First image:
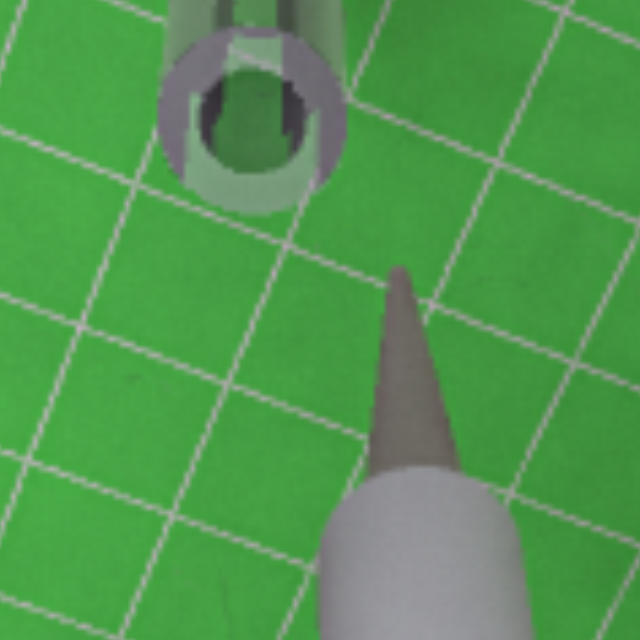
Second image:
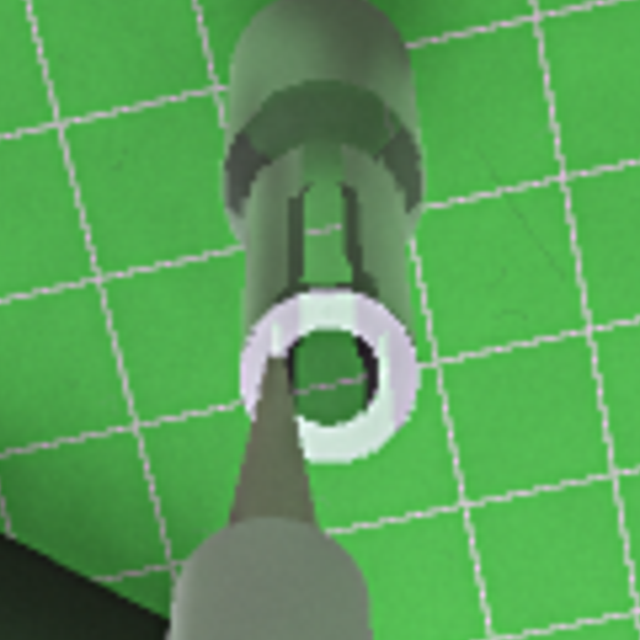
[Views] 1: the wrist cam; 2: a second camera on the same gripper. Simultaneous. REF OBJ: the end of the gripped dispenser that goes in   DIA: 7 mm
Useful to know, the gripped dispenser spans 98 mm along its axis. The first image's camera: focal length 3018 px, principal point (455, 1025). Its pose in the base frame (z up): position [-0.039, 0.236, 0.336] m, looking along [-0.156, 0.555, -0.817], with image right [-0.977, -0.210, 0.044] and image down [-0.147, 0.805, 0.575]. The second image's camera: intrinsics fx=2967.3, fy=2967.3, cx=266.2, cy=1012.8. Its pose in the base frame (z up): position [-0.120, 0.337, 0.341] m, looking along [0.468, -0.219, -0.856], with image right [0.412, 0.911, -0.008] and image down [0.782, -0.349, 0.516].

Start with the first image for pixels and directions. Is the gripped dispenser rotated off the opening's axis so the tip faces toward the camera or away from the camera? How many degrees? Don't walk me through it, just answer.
0°
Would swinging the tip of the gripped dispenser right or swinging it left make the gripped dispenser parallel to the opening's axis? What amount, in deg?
0°
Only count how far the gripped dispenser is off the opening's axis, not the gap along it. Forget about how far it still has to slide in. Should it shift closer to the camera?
Yes
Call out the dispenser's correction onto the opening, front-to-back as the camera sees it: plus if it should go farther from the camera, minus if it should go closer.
-2.3 mm
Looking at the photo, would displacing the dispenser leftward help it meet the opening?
Yes
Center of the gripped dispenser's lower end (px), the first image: (398, 275)
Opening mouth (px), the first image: (252, 121)
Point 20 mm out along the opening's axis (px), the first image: (249, 219)
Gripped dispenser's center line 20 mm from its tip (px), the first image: (408, 396)
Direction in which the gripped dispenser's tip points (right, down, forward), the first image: [-0.04, -0.57, 0.82]
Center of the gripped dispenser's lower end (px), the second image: (275, 364)
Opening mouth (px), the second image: (329, 377)
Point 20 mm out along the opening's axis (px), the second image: (331, 470)
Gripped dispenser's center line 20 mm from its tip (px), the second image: (273, 468)
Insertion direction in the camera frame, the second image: [0.01, -0.52, 0.86]
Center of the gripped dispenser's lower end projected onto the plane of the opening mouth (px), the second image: (277, 257)
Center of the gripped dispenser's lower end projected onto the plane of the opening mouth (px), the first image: (389, 151)
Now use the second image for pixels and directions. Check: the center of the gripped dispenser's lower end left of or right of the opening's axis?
Left
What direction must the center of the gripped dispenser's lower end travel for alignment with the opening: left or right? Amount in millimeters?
Right, 3.9 mm
